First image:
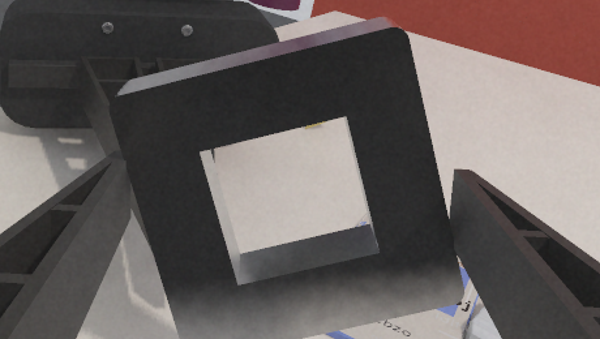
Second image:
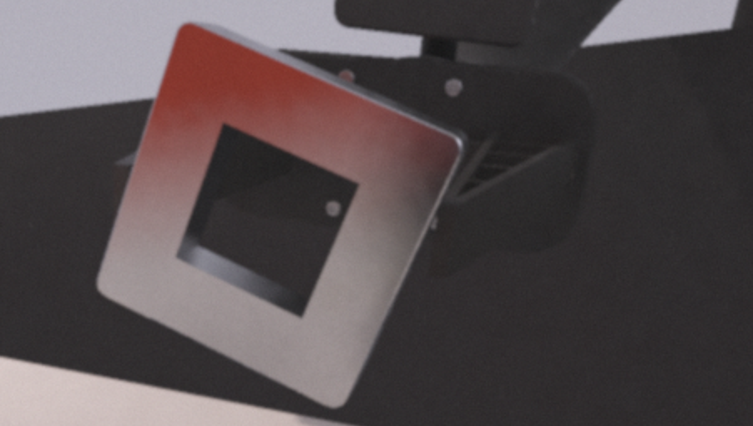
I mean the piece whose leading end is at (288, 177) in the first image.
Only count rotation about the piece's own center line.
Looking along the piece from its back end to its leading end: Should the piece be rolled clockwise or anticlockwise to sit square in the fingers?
Clockwise
